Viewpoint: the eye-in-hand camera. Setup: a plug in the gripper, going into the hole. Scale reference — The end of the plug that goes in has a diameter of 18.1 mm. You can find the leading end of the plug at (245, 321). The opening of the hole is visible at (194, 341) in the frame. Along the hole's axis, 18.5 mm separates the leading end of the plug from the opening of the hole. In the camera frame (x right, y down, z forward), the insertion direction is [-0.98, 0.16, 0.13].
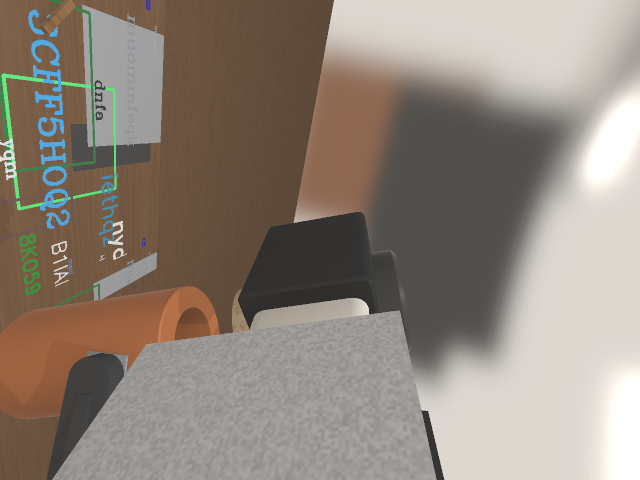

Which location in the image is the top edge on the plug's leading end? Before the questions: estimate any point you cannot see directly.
(243, 288)

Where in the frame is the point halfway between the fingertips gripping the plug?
(333, 296)

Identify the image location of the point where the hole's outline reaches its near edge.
(174, 344)

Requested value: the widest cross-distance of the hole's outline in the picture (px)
70 px

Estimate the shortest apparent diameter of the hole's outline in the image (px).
37 px

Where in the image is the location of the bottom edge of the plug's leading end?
(248, 354)

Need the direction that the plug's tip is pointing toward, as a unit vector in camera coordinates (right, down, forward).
[-0.98, 0.15, 0.11]

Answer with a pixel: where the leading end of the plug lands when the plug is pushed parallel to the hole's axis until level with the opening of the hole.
(179, 330)

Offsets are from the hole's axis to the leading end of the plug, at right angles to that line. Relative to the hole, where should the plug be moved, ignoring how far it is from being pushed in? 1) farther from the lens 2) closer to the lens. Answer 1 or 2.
1

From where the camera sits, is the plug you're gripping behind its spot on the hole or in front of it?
In front
